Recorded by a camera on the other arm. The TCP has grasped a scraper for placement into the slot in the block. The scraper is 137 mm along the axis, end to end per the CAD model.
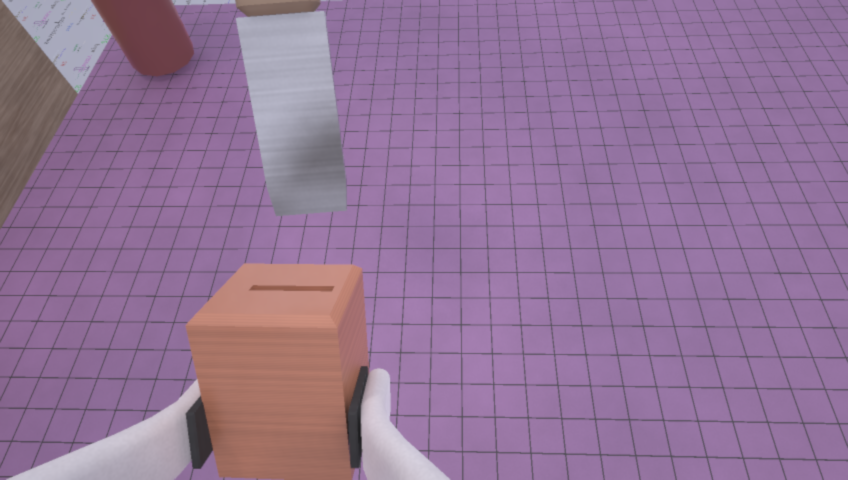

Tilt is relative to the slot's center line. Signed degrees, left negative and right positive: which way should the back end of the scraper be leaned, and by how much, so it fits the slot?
+3°
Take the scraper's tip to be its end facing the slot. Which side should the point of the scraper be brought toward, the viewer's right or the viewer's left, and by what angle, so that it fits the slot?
The viewer's left, 3°
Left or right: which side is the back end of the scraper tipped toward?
Left
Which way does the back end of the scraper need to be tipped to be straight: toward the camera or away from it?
The back end needs to be tipped toward the camera.
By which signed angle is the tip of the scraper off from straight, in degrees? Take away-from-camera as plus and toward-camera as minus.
-3°
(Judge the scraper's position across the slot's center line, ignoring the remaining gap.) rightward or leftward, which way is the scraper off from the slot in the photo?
rightward
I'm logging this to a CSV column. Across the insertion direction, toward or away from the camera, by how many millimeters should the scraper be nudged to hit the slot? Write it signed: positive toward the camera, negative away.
10.6
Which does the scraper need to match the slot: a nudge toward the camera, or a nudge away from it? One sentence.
It needs a nudge toward the camera.
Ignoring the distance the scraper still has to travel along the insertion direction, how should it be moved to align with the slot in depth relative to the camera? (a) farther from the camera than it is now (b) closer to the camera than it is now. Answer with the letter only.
b
